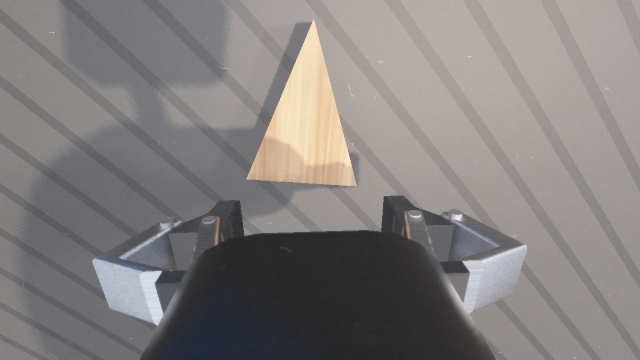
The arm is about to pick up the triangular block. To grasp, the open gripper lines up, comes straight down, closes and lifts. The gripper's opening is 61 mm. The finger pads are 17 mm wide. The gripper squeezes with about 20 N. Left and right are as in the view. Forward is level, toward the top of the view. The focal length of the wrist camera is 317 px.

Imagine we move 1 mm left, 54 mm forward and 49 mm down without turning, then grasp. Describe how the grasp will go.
It's held firmly, and lifts cleanly.

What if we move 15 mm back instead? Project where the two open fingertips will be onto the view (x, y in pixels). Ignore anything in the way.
[244, 246] and [378, 242]

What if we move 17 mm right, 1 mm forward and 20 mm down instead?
[285, 193] and [408, 190]

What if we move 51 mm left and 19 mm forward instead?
[111, 178] and [263, 174]

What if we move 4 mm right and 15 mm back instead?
[255, 247] and [388, 242]
